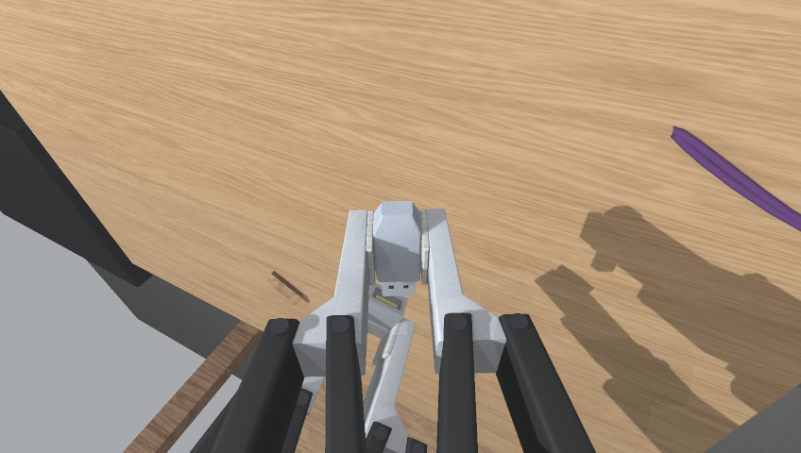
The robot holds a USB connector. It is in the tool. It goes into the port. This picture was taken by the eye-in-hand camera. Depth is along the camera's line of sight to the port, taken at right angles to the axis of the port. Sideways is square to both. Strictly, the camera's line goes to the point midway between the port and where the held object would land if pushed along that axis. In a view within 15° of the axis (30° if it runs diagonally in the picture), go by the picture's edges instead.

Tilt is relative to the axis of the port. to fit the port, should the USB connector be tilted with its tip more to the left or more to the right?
left

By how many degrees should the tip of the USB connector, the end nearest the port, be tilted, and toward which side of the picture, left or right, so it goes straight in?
23° to the left

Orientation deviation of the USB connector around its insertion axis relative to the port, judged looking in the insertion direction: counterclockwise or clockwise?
counterclockwise

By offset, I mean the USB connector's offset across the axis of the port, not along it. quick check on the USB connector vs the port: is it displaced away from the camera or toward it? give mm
toward the camera, 5.2 mm

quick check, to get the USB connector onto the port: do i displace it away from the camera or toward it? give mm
away from the camera, 5.2 mm
